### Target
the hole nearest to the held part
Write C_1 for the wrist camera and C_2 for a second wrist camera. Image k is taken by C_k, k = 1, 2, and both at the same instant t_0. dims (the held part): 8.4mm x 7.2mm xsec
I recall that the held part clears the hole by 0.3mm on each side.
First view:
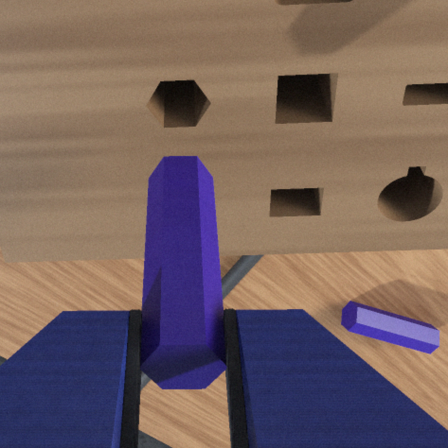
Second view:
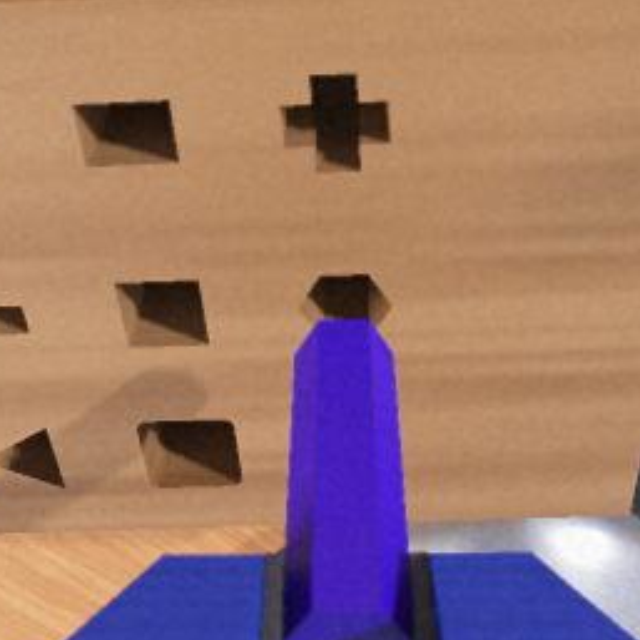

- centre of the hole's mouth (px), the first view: (178, 104)
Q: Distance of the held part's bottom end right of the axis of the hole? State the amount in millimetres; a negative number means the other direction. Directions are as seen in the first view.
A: 0
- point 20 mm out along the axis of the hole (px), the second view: (347, 465)
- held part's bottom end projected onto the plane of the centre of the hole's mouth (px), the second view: (343, 275)
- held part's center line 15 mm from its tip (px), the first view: (181, 267)
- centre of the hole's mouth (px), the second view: (345, 307)
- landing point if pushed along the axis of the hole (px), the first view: (180, 127)
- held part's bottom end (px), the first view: (180, 177)
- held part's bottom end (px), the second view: (344, 353)
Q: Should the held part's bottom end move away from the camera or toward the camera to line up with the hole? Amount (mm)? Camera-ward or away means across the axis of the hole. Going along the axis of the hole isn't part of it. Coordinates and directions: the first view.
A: 4 mm toward
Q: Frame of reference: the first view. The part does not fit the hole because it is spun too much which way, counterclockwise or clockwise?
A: clockwise
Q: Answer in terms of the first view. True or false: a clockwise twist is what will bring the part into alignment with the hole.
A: False
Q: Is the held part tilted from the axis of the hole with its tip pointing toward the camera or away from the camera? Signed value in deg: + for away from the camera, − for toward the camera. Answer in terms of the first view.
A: 0
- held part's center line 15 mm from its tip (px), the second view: (345, 492)
